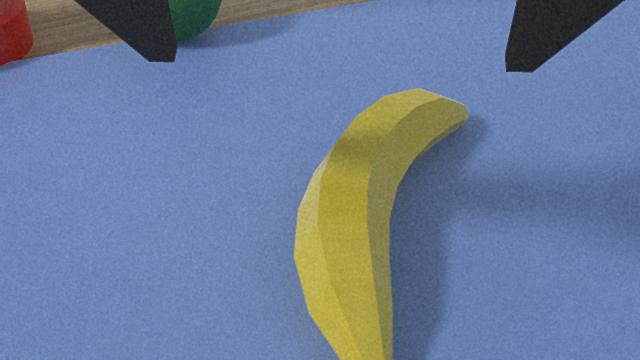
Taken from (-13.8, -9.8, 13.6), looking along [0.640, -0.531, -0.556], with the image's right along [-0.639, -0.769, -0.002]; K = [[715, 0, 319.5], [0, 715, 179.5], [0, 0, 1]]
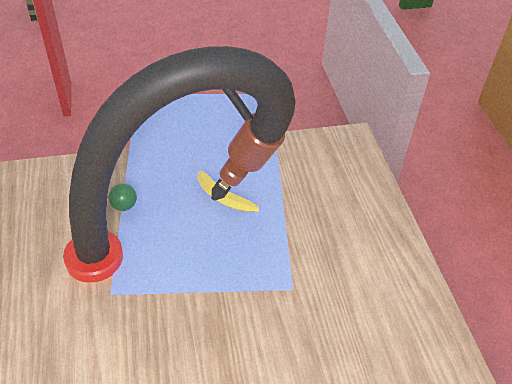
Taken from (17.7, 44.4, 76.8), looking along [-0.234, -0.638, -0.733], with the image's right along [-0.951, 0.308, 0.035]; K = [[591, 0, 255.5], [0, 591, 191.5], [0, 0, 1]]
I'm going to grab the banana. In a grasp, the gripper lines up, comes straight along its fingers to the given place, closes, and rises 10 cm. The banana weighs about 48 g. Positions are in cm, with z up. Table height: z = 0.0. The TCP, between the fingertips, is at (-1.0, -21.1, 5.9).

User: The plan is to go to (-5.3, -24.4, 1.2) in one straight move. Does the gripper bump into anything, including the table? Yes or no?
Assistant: Yes
